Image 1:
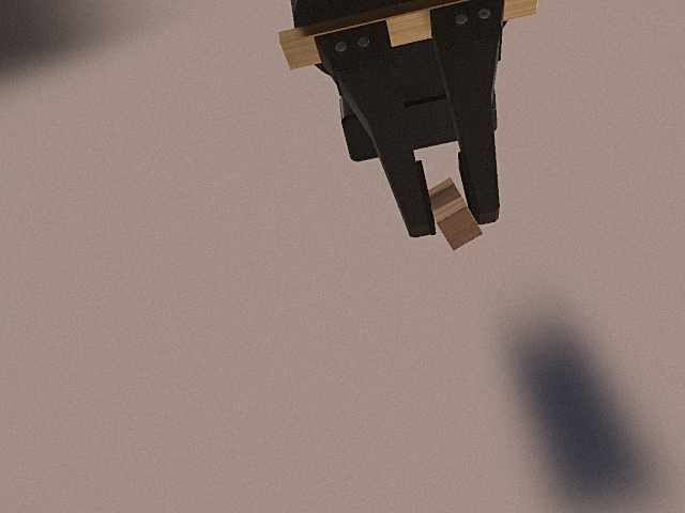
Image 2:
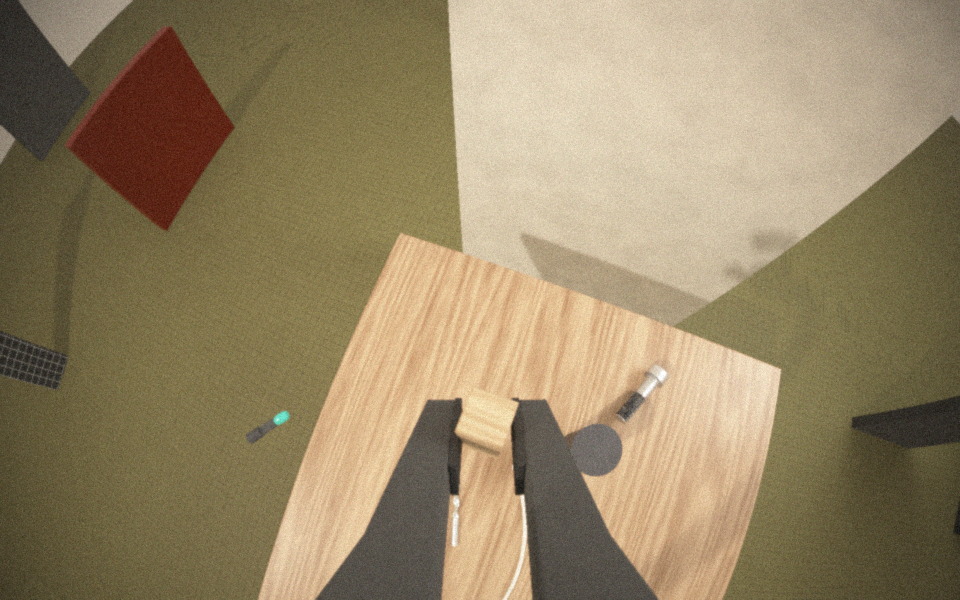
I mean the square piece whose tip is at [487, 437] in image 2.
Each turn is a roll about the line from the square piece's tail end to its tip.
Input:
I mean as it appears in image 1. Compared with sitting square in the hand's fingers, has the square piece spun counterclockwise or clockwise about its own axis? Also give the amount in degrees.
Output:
counterclockwise, 20°
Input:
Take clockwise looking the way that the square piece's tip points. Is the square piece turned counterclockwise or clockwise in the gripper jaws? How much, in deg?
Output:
clockwise, 20°
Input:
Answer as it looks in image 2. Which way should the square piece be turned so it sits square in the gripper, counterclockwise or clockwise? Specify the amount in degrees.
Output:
counterclockwise, 20°
